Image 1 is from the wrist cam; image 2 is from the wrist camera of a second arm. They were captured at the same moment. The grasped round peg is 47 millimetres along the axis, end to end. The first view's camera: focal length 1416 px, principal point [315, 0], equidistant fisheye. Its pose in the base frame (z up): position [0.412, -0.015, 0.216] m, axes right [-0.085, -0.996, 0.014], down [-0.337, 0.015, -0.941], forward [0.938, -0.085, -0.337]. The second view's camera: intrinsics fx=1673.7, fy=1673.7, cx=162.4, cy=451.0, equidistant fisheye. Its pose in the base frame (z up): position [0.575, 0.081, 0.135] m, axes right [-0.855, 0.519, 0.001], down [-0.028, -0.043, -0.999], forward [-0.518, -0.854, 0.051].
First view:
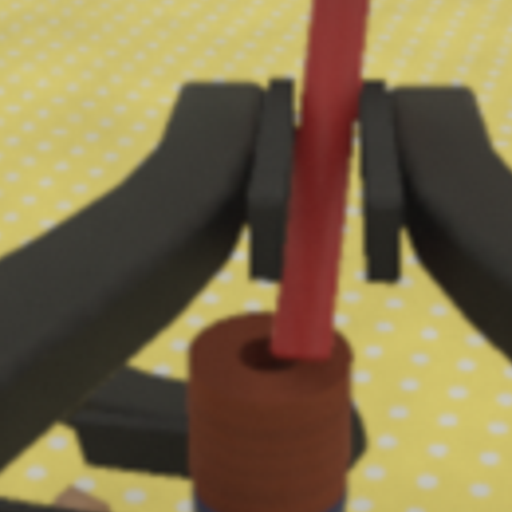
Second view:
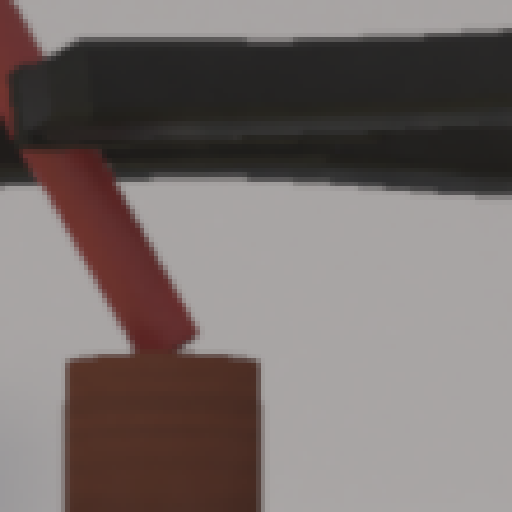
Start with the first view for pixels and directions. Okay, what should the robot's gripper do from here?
Tilt the grasped round peg's back end 6 degrees to the left and 30 degrees nearer to the camera, pivoting on its tip. Move the grasped round peg 2.5 mm to the left and 2.1 mm further from the camera. Then guide it straight in.
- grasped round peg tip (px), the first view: [299, 357]
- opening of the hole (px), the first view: [270, 354]
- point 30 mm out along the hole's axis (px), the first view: [272, 25]
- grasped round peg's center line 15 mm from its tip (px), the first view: [320, 180]
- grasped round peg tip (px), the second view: [172, 352]
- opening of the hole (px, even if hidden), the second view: [162, 363]
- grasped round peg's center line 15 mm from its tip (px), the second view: [74, 175]
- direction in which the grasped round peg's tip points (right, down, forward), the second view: [0.49, 0.87, 0.08]
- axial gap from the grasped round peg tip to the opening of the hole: 1.2 mm
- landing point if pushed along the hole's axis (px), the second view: [172, 368]
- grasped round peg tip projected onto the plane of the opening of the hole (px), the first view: [299, 368]
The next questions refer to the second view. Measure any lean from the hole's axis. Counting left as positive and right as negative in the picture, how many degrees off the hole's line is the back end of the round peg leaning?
29°
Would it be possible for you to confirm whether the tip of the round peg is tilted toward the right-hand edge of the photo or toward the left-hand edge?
It is tilted toward the right-hand edge.
